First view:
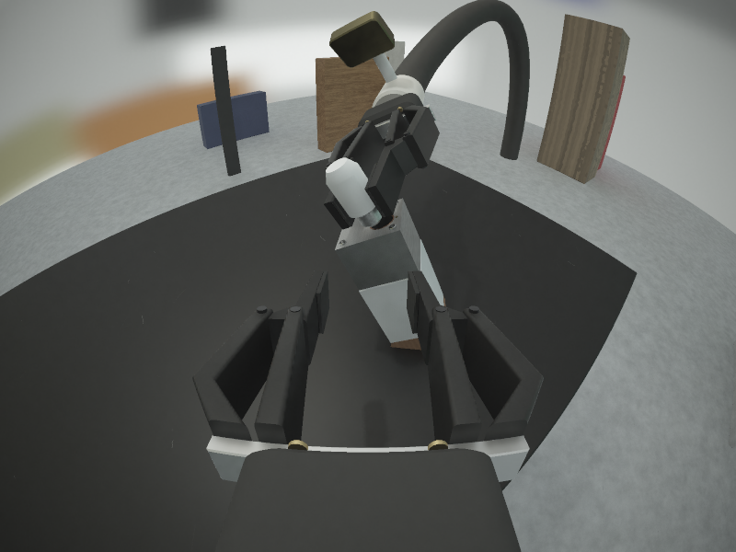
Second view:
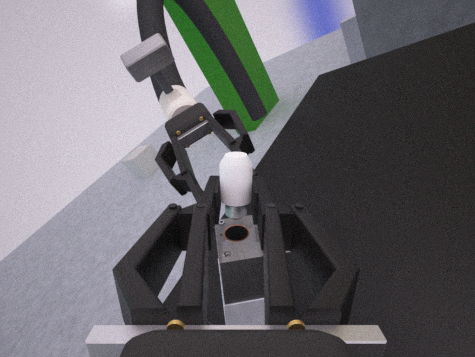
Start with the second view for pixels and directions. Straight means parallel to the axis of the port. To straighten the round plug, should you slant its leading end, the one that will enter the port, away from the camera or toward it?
away
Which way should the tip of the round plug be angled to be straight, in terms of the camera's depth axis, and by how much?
Away from the camera, 7°
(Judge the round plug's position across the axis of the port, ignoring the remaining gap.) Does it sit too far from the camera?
Yes.
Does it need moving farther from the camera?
No.
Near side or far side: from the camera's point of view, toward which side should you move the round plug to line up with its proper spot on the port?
Near side
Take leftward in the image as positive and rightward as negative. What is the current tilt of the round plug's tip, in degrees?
3°
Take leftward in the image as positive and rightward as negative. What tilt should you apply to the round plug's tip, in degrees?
-3°
